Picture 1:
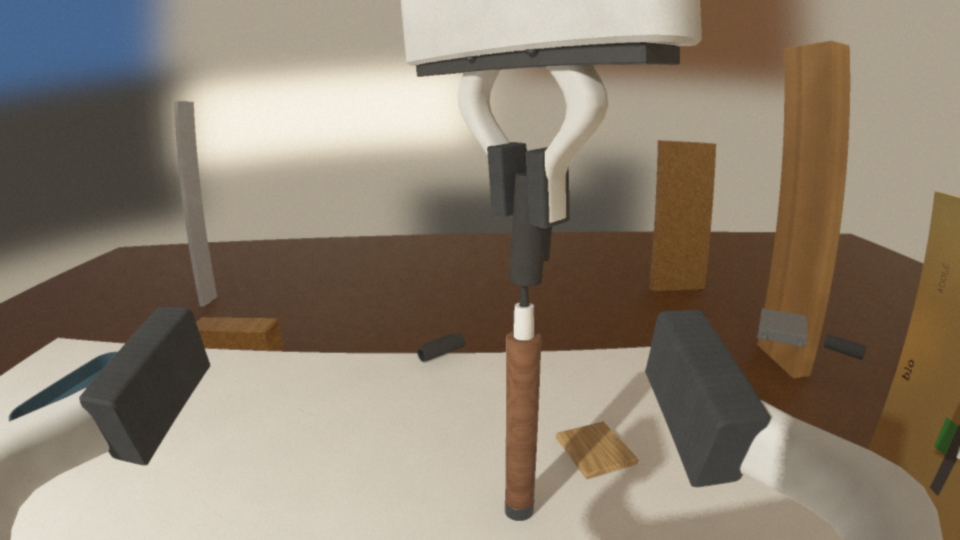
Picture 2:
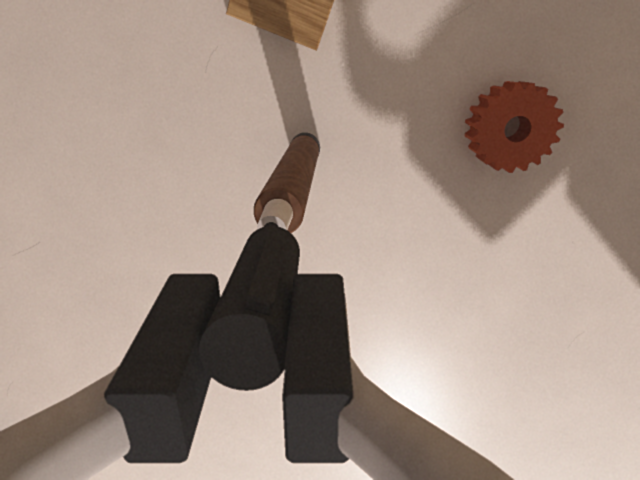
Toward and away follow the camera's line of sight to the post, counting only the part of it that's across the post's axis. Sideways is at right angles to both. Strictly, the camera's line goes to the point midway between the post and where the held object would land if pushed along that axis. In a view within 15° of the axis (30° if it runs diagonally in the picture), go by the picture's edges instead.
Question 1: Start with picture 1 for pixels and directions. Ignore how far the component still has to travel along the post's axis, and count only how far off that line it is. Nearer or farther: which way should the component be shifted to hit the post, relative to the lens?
Farther

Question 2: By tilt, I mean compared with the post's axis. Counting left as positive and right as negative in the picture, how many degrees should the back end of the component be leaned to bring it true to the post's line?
4°

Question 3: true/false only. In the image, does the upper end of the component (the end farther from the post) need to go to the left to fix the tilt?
true
